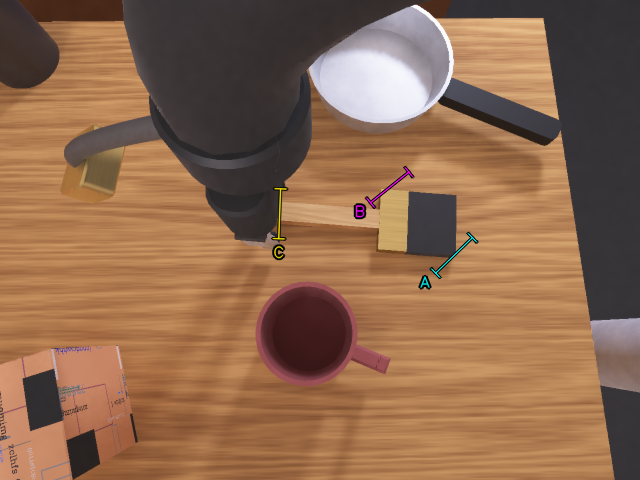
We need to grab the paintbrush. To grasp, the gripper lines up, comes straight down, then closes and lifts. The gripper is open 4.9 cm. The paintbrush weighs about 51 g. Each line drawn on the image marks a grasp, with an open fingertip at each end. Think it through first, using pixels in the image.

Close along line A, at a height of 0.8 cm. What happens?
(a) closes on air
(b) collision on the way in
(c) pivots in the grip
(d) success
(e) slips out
Open fingertips: (435, 273) and (472, 237)
Way in: clear.
The fingers overlap it by 0.4 cm from their tips.
They meet a corner or a slope.
That's too steep for friction to hold.
Answer: e
